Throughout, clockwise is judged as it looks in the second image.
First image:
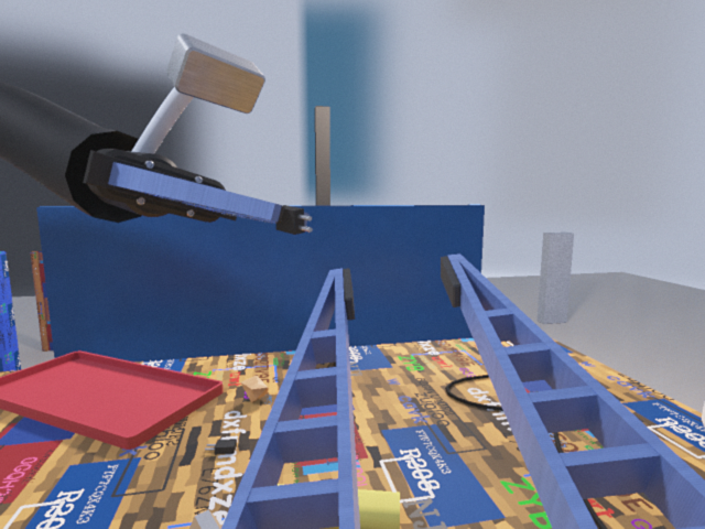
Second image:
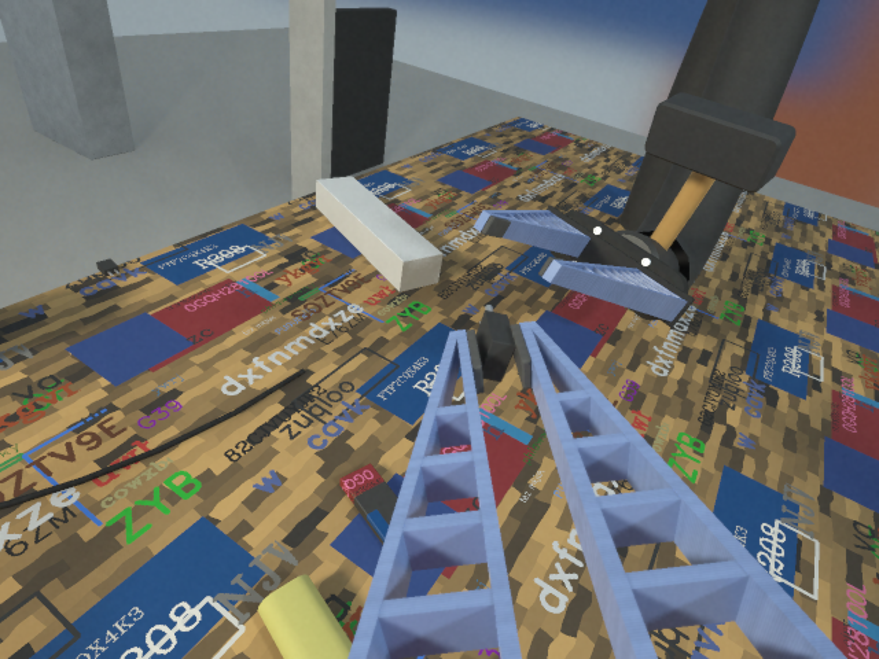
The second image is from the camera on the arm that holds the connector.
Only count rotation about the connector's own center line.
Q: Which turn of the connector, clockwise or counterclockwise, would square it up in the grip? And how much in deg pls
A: Counterclockwise, 22°
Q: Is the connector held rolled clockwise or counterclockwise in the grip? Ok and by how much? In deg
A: Clockwise, 22°
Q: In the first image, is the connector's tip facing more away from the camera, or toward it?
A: Toward
